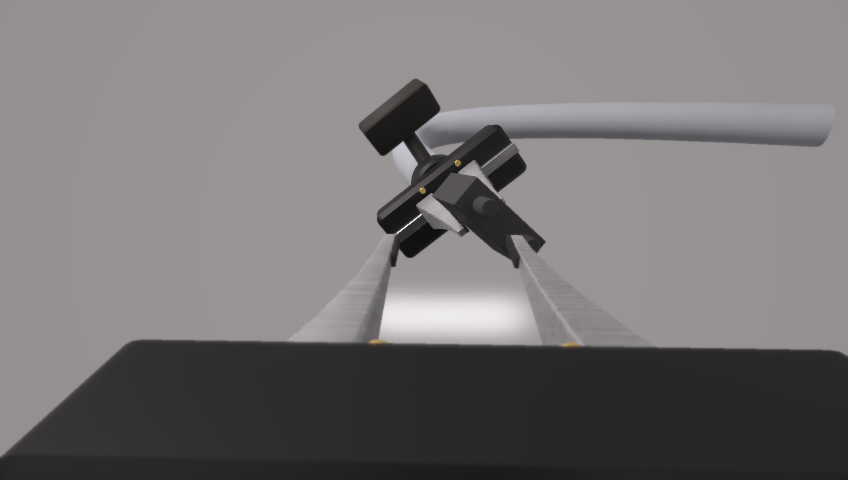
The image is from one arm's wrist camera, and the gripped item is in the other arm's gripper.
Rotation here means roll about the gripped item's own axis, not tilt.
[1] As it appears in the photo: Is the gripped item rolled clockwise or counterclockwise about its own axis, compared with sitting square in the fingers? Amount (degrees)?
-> Counterclockwise, 11.1 degrees
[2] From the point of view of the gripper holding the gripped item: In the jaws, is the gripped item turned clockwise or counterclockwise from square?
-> Clockwise
